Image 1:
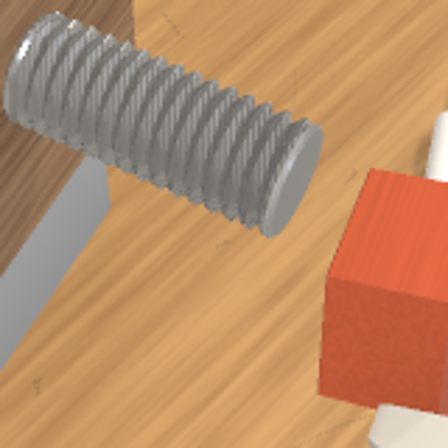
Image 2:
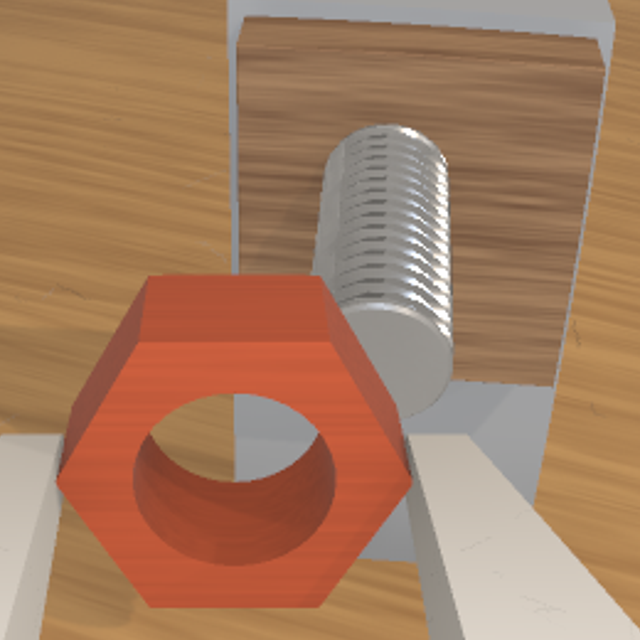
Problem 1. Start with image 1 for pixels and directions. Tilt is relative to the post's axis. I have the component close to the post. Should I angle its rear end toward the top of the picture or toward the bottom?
Bottom

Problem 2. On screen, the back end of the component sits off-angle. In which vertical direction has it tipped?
Up

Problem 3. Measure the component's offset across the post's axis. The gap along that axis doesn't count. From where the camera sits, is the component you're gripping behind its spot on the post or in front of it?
In front

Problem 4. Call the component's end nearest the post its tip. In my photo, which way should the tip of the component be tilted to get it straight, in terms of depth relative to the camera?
Toward the camera

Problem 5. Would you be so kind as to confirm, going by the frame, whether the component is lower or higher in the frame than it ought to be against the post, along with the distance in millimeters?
Lower, 10.3 mm

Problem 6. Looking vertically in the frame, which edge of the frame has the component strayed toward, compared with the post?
The bottom edge

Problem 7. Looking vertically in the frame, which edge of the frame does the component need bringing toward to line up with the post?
The top edge
